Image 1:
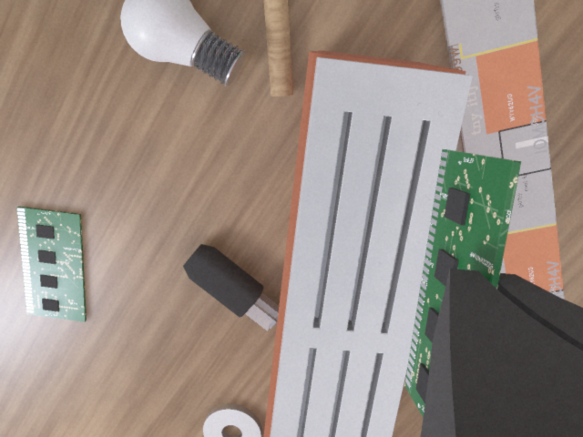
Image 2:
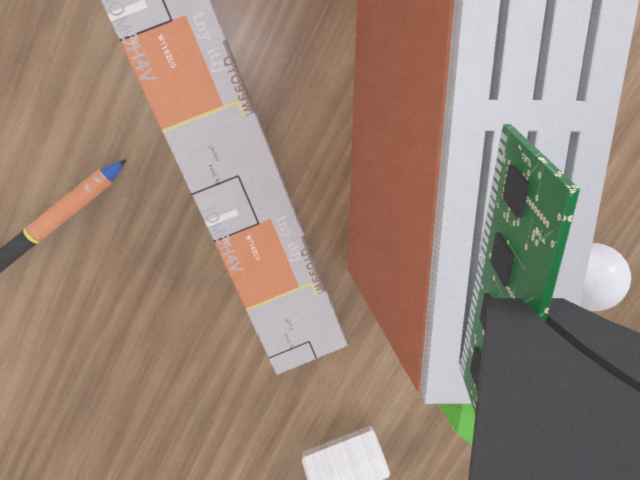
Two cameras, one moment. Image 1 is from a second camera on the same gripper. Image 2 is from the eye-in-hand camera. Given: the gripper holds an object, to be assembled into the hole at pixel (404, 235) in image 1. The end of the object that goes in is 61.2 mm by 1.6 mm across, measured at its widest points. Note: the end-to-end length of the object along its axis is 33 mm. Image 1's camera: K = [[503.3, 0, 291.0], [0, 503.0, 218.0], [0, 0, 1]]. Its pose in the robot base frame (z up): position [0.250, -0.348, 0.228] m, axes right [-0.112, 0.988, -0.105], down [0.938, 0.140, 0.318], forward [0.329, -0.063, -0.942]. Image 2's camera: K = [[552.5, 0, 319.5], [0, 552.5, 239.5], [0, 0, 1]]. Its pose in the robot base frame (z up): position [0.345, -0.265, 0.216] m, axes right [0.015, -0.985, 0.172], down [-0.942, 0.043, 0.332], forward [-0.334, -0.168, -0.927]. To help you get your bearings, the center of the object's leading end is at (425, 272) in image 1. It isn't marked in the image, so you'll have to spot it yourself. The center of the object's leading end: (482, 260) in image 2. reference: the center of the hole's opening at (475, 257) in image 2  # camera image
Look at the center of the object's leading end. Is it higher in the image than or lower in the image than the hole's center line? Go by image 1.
Lower
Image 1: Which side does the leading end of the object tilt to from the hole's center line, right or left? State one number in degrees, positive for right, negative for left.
-3
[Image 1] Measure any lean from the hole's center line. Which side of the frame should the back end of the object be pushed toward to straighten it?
Left
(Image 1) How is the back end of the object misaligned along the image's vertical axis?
Tilted up
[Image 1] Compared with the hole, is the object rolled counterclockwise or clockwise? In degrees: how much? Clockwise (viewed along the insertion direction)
0 degrees
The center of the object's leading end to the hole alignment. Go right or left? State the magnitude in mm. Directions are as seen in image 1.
Left, 2.4 mm
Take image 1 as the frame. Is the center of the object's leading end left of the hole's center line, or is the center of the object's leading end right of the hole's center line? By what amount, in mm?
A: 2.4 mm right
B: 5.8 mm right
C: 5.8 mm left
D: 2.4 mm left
A
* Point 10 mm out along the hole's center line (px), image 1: (413, 249)
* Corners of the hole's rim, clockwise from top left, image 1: (422, 122), (430, 123), (388, 332), (381, 331)
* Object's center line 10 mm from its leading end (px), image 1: (440, 286)
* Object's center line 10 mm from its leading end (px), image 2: (494, 284)
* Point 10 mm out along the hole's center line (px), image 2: (488, 273)
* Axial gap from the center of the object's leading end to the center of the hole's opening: 13.3 mm
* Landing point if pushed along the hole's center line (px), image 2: (465, 239)
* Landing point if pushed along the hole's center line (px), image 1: (411, 251)
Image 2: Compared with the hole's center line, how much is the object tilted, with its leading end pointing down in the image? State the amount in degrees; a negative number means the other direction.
-8
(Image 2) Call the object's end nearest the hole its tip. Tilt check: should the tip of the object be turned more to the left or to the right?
left
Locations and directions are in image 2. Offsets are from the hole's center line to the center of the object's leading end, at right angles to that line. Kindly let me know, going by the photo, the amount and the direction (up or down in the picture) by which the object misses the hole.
Up, 4.6 mm
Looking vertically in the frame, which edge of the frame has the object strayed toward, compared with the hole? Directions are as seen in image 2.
The top edge
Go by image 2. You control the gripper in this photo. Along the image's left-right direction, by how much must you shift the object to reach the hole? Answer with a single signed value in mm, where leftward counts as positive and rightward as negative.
-2.9 mm
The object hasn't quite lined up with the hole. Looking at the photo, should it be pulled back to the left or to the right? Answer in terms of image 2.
It should be pulled back to the right.
